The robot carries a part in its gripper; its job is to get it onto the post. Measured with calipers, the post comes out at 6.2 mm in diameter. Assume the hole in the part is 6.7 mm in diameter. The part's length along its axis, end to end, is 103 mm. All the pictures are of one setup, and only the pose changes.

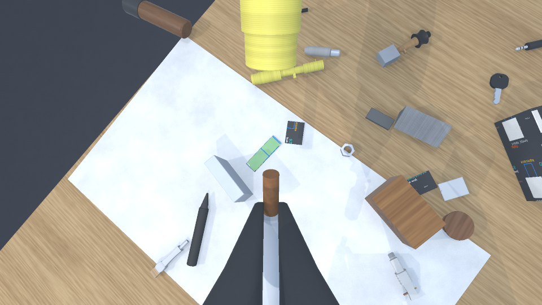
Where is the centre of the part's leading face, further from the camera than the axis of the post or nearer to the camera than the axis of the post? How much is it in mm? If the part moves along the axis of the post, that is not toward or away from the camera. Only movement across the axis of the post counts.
0.0 mm

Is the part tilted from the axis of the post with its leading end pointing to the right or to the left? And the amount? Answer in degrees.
0 degrees

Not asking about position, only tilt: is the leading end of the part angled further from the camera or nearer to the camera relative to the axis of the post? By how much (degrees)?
0 degrees
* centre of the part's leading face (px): (270, 64)
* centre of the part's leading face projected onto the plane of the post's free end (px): (270, 173)

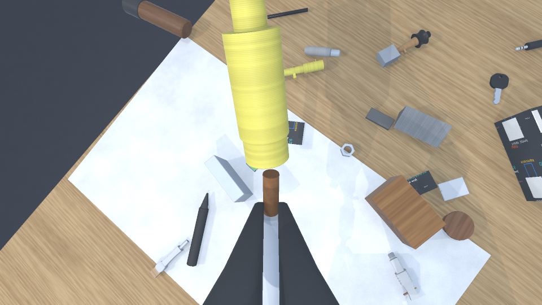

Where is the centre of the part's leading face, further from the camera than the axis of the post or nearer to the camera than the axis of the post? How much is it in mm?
nearer, 1.8 mm

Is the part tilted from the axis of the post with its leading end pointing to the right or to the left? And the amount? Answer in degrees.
right, 6 degrees

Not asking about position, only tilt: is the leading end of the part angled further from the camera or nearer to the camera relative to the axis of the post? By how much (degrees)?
nearer, 4 degrees
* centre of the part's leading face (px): (267, 158)
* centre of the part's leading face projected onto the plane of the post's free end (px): (267, 176)

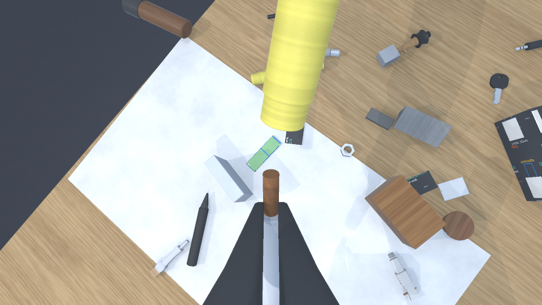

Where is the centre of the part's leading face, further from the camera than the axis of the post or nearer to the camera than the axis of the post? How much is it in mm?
further, 2.3 mm

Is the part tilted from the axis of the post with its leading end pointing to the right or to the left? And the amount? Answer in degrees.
left, 10 degrees

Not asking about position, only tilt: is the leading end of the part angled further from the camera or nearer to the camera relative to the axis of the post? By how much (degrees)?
nearer, 1 degree
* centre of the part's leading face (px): (282, 121)
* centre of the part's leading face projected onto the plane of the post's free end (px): (281, 170)

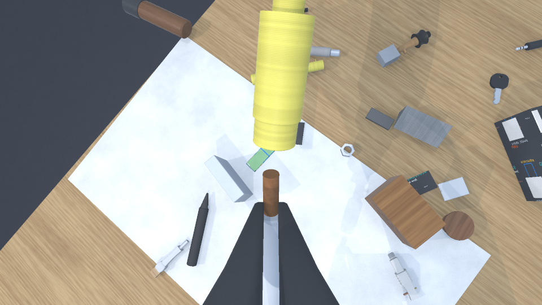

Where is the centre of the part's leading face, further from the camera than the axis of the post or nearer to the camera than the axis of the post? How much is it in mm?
further, 2.7 mm

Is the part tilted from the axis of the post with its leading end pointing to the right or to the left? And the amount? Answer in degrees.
left, 5 degrees

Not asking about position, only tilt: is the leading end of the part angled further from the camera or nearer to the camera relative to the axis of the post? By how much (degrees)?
nearer, 8 degrees
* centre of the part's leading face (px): (274, 142)
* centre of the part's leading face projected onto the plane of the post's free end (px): (273, 169)

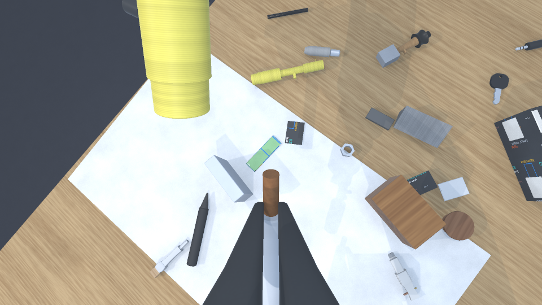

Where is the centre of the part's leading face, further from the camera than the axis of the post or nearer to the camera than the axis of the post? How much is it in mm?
nearer, 7.1 mm

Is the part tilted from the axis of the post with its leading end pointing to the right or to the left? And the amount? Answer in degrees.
left, 4 degrees

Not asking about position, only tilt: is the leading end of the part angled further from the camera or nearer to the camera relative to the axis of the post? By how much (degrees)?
nearer, 4 degrees
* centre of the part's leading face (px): (182, 110)
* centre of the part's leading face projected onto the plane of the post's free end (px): (196, 192)

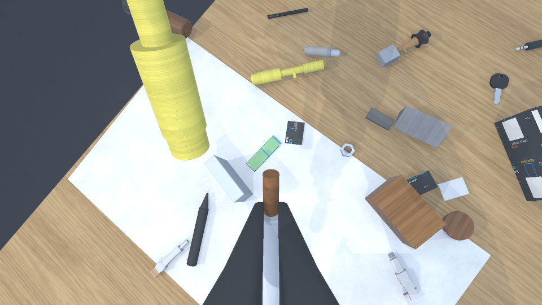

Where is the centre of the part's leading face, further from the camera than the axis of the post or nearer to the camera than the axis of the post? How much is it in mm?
further, 17.5 mm

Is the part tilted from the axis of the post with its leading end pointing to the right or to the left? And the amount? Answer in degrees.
right, 5 degrees

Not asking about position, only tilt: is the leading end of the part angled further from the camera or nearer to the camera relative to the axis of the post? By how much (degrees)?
further, 7 degrees
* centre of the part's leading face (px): (190, 148)
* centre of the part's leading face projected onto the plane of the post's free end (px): (191, 156)

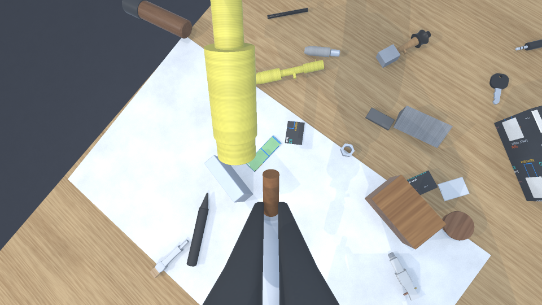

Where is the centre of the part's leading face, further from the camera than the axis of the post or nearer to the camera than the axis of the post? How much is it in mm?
further, 12.7 mm

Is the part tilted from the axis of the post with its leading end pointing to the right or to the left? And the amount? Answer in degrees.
0 degrees

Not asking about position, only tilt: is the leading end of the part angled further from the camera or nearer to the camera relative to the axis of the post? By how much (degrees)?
0 degrees
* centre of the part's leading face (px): (237, 155)
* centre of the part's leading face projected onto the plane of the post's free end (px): (237, 157)

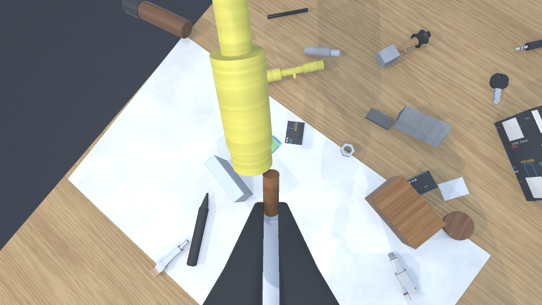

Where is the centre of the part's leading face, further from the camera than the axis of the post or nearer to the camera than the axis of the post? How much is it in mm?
further, 4.8 mm

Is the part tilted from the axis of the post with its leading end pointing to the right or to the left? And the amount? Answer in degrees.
right, 4 degrees

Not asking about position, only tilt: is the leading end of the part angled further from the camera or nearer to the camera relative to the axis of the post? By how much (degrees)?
further, 3 degrees
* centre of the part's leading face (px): (252, 164)
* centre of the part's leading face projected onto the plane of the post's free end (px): (252, 166)
